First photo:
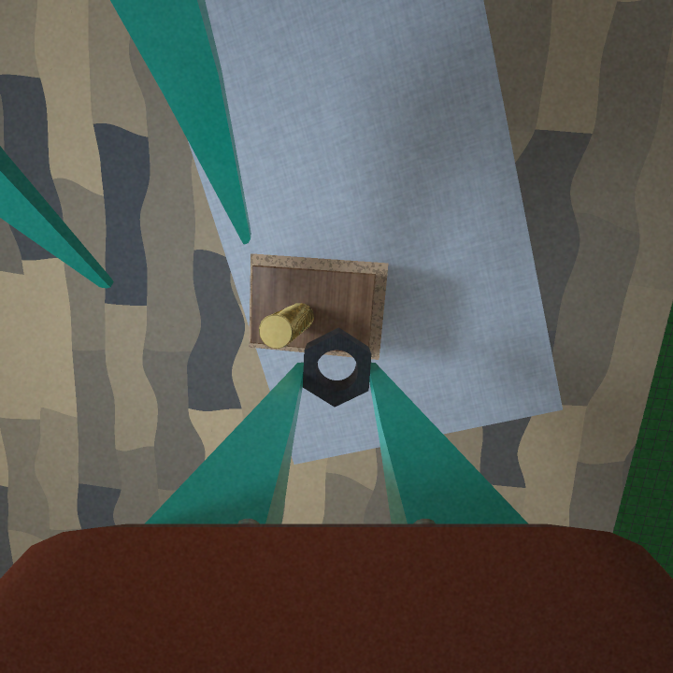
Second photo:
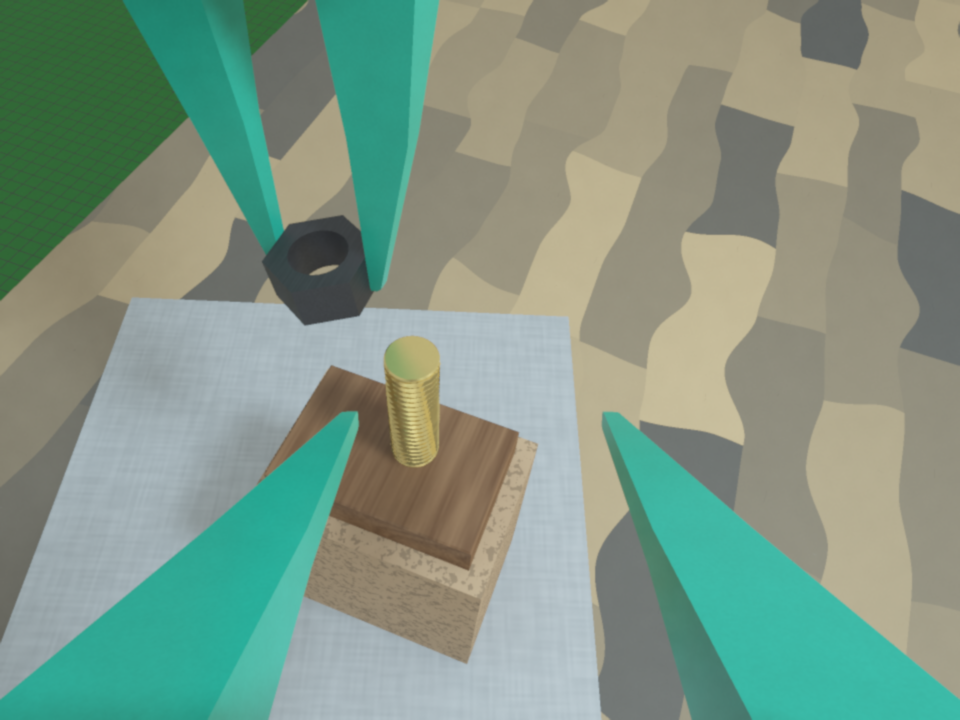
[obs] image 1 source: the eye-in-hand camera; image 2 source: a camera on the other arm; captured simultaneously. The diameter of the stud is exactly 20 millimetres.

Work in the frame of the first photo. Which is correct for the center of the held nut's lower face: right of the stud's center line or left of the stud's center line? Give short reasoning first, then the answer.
Leading end at (336, 361), stud at (275, 331)
Gap along the axis ≈ 7.8 mm
Pushed straight on, it lands at (338, 358)
Its miss has a component of 62.5 px right
Scale that way ≈ 1.79 px/mm
Offset = 62.5 / 1.79 = 34.9 mm
Answer: right
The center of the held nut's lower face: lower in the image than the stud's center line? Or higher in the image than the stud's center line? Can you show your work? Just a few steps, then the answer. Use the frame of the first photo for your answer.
Leading end at (336, 361), stud at (275, 331)
Gap along the axis ≈ 7.8 mm
Pushed straight on, it lands at (338, 358)
Its miss has a component of 24.6 px down in the image
Scale that way ≈ 1.77 px/mm
Offset = 24.6 / 1.77 = 13.9 mm
Answer: lower
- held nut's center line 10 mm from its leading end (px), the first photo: (336, 366)
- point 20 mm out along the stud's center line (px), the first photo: (263, 339)
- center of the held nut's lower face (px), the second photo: (329, 286)
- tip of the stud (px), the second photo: (411, 357)
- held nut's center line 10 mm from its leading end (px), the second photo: (323, 266)
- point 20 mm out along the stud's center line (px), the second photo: (410, 321)
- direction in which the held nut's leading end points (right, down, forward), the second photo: [0.06, 0.59, 0.81]
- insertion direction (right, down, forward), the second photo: [-0.06, 0.57, 0.82]
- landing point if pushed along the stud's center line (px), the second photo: (332, 301)
